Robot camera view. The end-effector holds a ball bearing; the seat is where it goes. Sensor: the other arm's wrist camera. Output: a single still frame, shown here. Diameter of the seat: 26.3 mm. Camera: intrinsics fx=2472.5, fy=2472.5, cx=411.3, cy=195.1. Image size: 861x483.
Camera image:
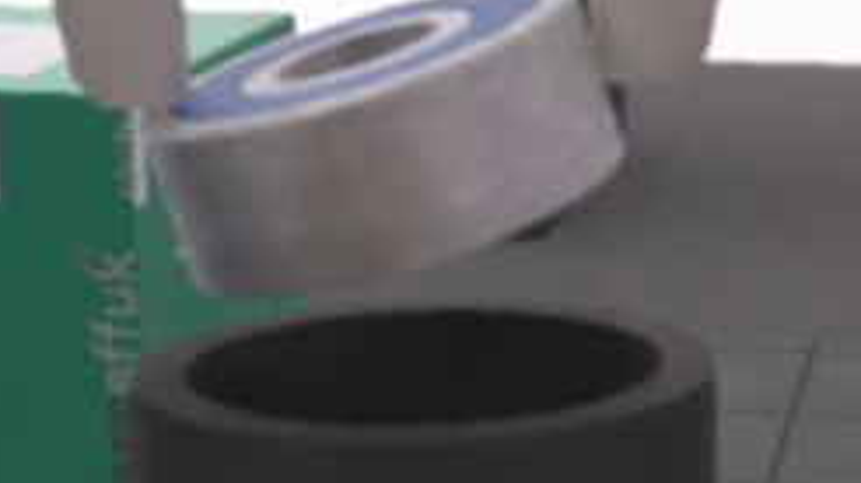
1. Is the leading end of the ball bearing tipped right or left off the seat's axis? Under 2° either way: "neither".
Right

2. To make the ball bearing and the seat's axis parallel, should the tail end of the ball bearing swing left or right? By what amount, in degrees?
Right, 15°

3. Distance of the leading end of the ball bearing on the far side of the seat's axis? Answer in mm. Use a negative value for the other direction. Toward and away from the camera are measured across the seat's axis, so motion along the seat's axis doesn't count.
7

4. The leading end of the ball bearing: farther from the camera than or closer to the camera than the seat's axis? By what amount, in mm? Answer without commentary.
Farther, 7 mm

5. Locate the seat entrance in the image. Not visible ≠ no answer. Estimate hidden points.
(422, 362)

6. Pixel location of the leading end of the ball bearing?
(407, 209)

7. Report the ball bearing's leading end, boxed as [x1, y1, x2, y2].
[194, 127, 622, 300]

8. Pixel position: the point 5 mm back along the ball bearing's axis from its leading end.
(380, 128)

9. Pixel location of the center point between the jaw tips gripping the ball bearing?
(395, 89)

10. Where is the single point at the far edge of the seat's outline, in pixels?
(420, 309)

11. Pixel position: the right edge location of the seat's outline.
(661, 353)

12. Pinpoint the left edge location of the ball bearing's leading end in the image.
(194, 274)

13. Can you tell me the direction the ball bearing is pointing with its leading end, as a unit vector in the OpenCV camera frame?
[0.30, 0.92, 0.24]

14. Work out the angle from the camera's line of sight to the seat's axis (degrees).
76°

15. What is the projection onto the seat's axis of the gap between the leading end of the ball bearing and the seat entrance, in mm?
7 mm

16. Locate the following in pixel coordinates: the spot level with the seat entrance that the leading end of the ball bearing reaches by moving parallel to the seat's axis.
(411, 334)

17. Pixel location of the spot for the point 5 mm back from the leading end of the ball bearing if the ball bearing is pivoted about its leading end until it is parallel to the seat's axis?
(403, 123)
